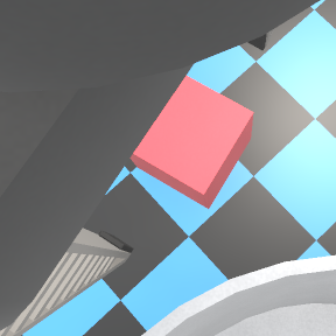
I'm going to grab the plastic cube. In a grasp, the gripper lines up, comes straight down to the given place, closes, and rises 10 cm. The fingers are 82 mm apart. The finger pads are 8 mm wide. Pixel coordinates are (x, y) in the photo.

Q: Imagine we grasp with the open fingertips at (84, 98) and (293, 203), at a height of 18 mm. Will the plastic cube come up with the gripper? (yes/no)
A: yes
